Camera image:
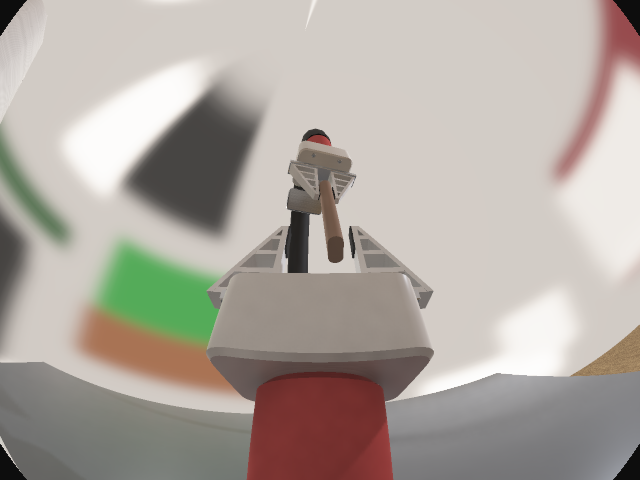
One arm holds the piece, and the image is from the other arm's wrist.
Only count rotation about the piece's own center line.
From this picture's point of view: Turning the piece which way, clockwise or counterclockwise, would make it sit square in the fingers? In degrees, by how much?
Clockwise, 18 degrees
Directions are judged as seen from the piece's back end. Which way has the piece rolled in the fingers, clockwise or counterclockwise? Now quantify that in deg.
Clockwise, 18 degrees
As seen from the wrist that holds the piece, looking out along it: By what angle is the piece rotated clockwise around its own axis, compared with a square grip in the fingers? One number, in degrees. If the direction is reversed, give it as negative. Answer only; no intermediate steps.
18
